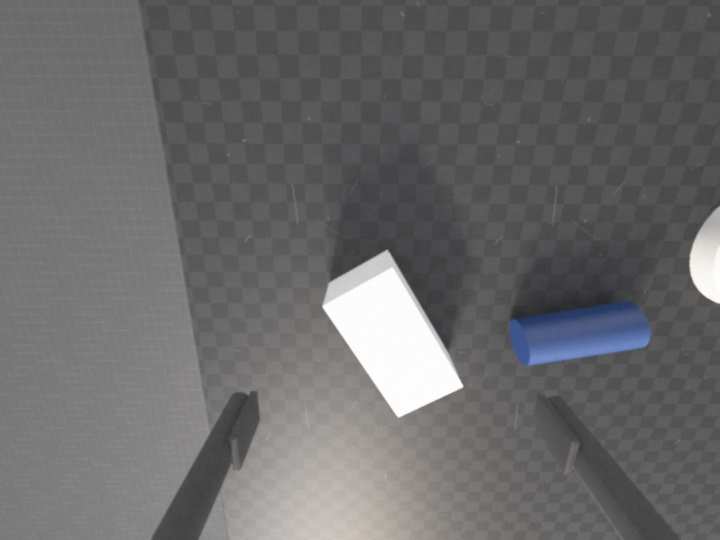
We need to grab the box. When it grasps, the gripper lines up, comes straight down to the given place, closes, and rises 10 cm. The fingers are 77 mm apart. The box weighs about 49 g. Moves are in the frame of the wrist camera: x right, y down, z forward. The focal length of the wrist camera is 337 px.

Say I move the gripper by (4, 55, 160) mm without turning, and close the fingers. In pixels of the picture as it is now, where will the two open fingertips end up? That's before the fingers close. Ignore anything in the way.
(327, 393) and (429, 394)

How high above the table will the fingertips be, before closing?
18 mm

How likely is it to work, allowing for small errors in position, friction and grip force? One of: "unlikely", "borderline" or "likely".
unlikely

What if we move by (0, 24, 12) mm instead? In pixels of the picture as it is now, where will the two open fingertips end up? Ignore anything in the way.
(270, 466) and (514, 470)

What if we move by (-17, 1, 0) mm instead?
(198, 407) and (472, 410)

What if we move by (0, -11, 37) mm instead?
(287, 338) and (485, 341)

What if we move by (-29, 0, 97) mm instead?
(258, 336) and (393, 337)
